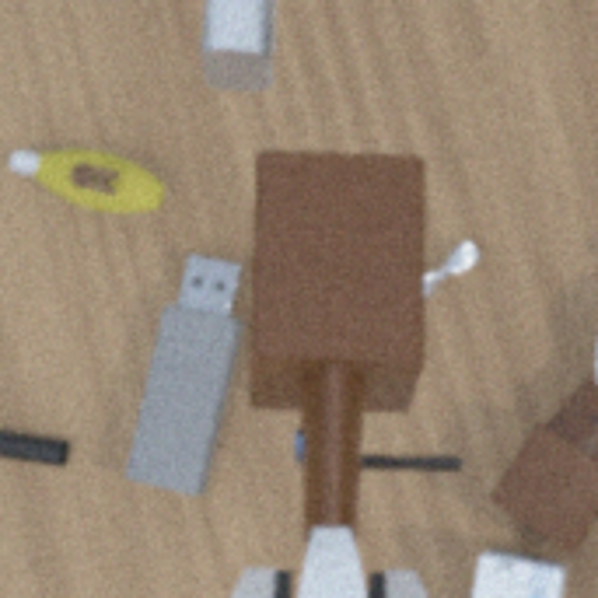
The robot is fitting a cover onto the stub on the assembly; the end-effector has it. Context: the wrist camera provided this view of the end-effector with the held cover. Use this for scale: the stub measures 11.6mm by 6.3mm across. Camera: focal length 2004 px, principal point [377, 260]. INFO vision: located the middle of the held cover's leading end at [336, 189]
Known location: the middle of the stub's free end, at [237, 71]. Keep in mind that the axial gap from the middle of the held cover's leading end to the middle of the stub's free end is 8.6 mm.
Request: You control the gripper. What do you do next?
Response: Swing the cover's rear end 3° away from the camera, pivoting on its leading end. Twist it 2° counterclockwise, as seen from its rear end. Move the cover 9.9 mm left and 8.0 mm toward the camera. Then push it straight on.
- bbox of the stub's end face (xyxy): [200, 49, 271, 91]
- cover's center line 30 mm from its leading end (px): [330, 501]
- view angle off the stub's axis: 71°
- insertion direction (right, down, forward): [0.04, -0.97, 0.24]
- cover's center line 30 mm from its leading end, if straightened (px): [323, 503]
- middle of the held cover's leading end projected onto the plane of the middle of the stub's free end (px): [340, 103]
